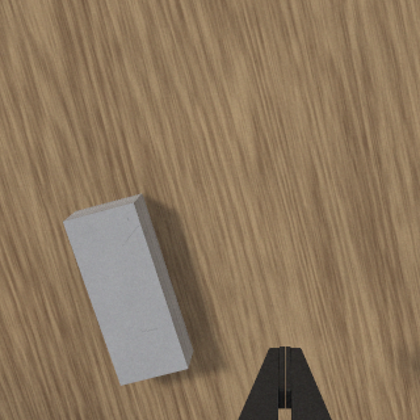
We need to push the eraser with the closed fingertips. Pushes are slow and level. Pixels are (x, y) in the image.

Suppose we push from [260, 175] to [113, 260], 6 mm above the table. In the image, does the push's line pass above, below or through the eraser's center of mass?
Above it

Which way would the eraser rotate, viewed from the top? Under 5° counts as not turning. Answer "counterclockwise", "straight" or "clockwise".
counterclockwise
